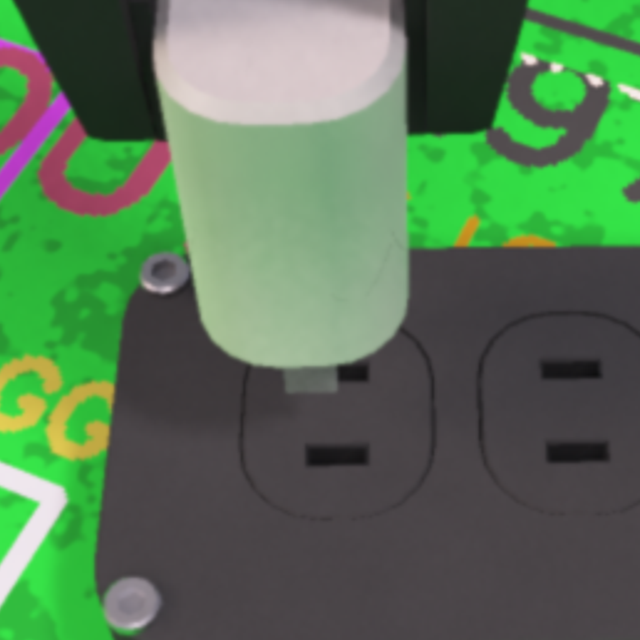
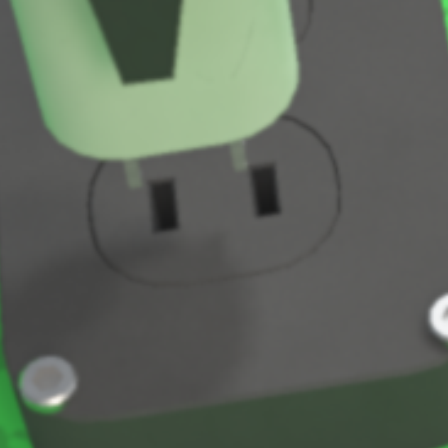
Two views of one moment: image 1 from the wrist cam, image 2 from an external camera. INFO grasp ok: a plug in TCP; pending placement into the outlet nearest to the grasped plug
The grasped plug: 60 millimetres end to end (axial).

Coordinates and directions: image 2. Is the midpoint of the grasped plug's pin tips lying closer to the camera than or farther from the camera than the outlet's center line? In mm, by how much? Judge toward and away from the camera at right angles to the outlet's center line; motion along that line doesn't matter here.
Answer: closer, 3 mm
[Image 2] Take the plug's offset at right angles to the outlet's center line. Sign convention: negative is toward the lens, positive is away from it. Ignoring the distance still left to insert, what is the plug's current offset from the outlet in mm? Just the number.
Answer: -3
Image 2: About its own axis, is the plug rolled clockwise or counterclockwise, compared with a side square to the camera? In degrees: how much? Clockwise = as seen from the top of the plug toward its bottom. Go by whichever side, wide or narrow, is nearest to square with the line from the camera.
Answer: clockwise, 3°
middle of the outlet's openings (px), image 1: [338, 412]
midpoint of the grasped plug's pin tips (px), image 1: [312, 346]
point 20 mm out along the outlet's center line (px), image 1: [331, 324]
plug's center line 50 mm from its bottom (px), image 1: [286, 68]
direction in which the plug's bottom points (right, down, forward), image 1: [-0.02, 0.60, 0.80]
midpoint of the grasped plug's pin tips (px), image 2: [186, 160]
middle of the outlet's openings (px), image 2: [214, 197]
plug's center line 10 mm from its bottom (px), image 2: [175, 109]
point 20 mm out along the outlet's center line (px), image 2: [194, 99]
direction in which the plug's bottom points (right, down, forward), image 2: [0.01, 0.60, 0.80]
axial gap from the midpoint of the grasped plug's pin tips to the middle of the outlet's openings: 12 mm
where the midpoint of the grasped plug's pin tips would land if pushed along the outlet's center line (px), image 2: [198, 217]
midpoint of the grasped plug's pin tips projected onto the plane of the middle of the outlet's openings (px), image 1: [317, 397]
